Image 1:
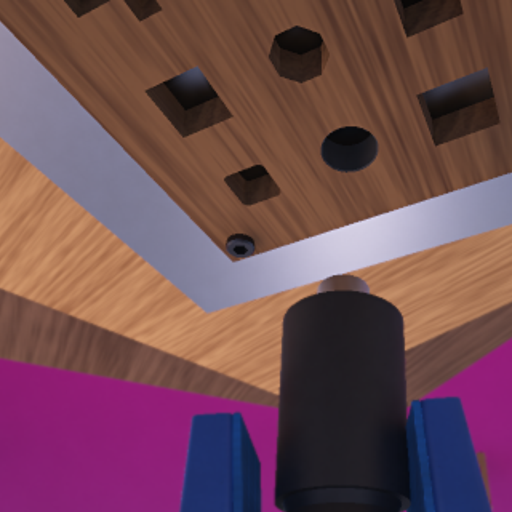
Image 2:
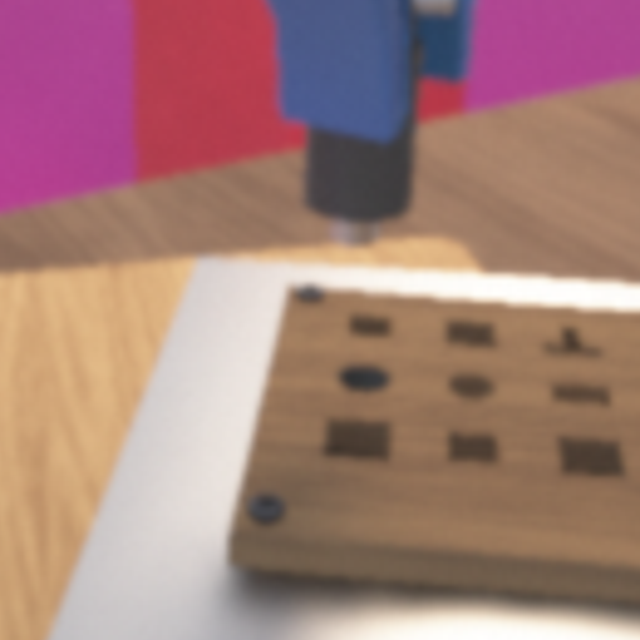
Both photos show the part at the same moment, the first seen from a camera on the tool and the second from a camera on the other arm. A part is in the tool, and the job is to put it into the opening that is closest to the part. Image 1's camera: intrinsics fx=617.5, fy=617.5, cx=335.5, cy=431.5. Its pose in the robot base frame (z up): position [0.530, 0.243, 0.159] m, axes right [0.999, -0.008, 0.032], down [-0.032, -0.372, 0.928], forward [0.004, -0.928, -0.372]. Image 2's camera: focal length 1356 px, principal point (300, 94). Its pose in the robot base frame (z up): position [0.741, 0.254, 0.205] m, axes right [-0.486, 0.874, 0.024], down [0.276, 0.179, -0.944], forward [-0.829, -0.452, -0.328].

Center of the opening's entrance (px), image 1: (349, 150)
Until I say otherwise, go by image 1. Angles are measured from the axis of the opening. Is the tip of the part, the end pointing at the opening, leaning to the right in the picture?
Yes
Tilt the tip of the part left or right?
Left
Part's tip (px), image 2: (354, 238)
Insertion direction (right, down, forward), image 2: [-0.02, 0.94, 0.33]
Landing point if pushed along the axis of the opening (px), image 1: (338, 168)
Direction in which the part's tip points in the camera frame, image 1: [0.01, -0.93, 0.37]
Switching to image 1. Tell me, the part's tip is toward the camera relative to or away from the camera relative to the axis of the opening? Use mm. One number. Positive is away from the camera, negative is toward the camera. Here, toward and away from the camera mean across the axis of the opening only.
+4.1
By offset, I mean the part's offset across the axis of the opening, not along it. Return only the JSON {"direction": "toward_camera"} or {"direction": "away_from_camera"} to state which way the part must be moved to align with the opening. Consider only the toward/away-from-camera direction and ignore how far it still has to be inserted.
{"direction": "toward_camera"}
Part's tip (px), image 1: (343, 289)
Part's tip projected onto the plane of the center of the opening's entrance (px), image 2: (349, 367)
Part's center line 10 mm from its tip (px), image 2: (357, 188)
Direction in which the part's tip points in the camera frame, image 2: [-0.04, 0.95, 0.29]
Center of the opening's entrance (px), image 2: (364, 378)
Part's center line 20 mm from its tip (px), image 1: (342, 394)
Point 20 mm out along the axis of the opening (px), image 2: (368, 283)
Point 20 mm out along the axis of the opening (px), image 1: (354, 238)
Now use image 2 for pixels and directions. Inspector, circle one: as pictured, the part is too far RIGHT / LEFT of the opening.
Left
